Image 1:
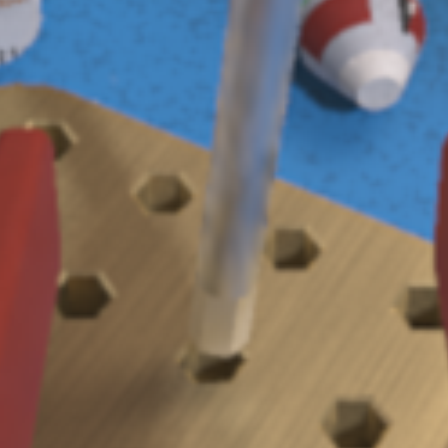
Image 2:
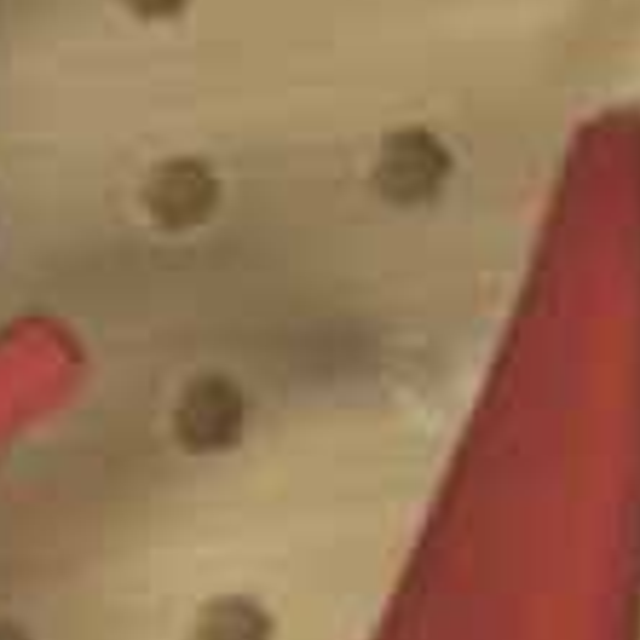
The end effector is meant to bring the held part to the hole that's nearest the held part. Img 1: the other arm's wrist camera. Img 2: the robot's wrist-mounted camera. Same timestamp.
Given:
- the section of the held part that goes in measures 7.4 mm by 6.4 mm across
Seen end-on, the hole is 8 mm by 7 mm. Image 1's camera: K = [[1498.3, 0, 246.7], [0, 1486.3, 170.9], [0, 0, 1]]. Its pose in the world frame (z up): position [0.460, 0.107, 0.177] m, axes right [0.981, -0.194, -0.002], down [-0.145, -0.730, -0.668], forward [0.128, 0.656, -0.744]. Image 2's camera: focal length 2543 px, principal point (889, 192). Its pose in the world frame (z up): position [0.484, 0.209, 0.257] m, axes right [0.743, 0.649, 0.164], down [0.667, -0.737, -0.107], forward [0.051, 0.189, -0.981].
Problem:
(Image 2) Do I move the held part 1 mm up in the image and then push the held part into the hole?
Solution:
Not yet. Swing the held part's top 13 degrees left, pivoting on its tip. Twist it 8 degrees counterclockwise, as seen from its top. Then make that move, and guide it straight in.

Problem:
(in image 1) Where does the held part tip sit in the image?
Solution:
(217, 339)

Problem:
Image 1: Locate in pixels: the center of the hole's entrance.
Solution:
(213, 356)

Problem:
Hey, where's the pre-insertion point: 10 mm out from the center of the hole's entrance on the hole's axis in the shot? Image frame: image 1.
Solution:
(211, 309)

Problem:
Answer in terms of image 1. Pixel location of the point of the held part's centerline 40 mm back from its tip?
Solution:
(256, 67)

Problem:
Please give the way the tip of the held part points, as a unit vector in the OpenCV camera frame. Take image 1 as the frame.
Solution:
[-0.11, 0.79, 0.60]

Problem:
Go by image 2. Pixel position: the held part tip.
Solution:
(429, 392)

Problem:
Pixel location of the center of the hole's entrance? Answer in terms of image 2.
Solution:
(434, 381)

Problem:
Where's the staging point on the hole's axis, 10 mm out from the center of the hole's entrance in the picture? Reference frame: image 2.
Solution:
(433, 377)

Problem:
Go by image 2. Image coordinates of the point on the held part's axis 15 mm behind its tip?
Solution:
(468, 382)

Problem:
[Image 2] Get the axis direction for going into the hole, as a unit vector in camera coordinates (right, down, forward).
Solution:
[-0.16, 0.11, 0.98]

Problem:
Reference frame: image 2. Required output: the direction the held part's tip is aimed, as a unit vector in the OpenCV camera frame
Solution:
[-0.38, 0.13, 0.92]

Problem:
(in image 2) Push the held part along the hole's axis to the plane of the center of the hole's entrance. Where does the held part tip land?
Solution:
(430, 393)

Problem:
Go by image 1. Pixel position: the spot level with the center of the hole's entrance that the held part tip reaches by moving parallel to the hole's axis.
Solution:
(218, 363)

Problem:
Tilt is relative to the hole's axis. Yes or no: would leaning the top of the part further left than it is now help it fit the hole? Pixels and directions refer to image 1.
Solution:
yes

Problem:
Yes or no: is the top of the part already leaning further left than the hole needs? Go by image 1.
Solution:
no
